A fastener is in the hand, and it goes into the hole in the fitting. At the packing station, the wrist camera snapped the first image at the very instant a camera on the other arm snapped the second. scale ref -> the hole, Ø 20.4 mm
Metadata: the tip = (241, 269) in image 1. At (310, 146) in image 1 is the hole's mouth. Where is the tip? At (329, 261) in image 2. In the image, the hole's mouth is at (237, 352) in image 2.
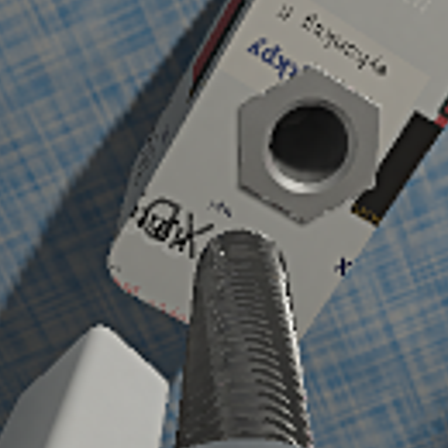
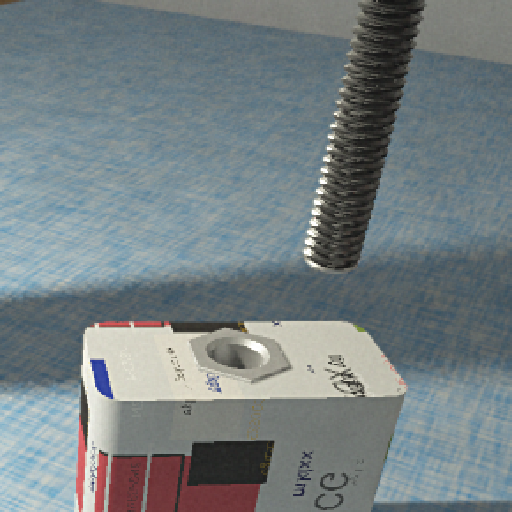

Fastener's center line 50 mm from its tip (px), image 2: (364, 119)
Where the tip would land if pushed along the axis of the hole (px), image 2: (308, 361)
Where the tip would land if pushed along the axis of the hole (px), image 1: (234, 216)
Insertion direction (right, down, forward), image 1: [-0.05, -0.39, 0.92]
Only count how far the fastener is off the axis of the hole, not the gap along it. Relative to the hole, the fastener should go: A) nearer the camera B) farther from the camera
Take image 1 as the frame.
A
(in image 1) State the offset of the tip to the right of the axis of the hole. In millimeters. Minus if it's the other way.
-23.6
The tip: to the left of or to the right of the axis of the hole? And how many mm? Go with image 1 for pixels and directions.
Left, 23.6 mm
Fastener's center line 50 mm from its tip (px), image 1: (242, 364)
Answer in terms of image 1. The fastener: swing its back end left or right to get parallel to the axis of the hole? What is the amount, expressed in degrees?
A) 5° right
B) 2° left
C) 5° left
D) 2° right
D
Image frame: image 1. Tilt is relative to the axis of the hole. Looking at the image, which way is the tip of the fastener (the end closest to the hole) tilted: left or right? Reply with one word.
right
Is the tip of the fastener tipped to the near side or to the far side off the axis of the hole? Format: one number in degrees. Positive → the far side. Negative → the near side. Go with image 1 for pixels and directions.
2
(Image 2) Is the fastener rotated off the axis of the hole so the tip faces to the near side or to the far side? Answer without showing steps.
Far side
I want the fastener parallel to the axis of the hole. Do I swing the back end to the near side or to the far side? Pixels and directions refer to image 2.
Far side
